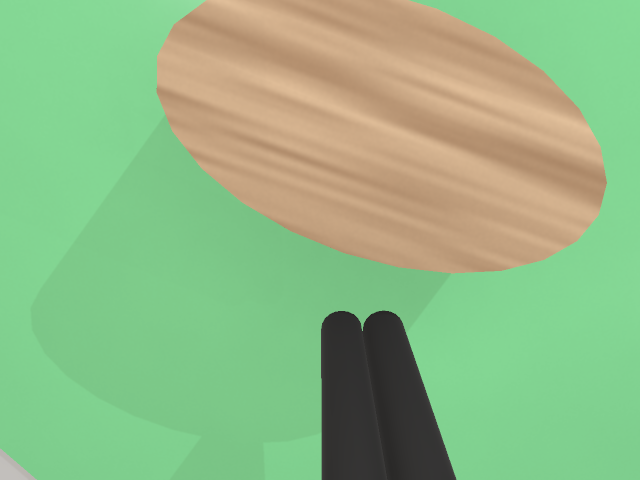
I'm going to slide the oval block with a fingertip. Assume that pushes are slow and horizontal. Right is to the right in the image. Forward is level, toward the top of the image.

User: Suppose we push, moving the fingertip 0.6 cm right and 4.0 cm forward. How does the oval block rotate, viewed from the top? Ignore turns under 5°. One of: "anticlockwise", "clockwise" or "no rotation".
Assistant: anticlockwise

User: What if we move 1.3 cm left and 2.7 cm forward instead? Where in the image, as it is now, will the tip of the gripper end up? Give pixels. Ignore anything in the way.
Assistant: (299, 237)

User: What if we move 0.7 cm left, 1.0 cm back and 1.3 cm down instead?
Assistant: (326, 372)

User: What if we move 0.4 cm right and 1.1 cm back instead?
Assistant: (377, 409)
